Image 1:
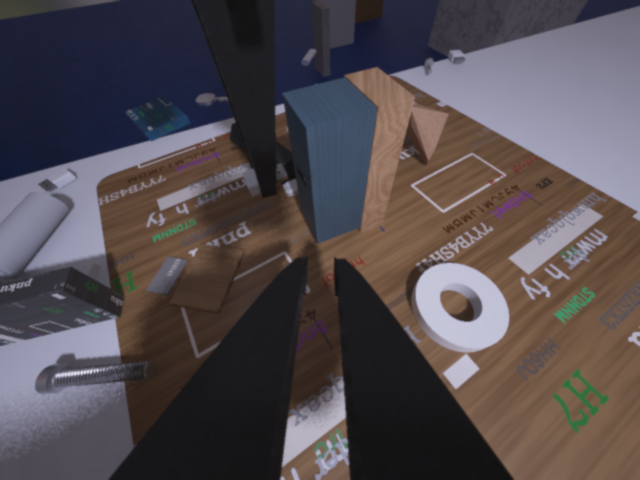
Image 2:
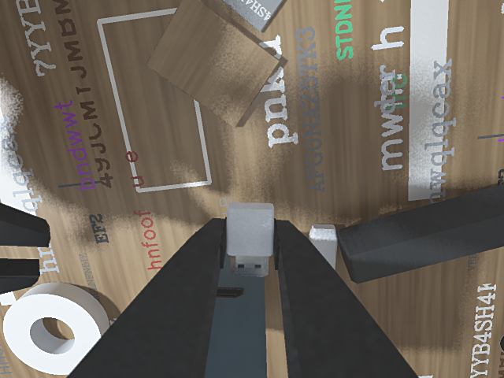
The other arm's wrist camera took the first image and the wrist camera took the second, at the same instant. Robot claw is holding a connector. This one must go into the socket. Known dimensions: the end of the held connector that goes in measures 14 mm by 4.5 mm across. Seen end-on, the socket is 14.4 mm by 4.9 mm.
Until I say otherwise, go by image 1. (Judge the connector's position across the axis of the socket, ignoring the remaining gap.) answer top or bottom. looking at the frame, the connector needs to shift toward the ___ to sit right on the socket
bottom
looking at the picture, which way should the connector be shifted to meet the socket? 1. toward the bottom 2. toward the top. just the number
1
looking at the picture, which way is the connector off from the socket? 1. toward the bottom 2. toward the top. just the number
2
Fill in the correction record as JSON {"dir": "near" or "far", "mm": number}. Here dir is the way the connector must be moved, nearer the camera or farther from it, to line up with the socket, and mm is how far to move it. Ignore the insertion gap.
{"dir": "near", "mm": 8}
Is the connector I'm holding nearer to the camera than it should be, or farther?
It's farther than it should be.
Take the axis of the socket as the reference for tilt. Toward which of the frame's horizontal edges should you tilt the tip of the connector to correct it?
Toward the bottom edge
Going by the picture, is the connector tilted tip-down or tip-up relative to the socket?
tip-up
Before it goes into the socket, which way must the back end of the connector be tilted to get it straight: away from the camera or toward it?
The back end must be tilted 3° toward the camera.
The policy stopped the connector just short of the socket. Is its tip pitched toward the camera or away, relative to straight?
Its tip is pitched toward the camera.
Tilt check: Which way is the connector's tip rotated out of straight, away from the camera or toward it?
The tip is rotated 3° toward the camera.
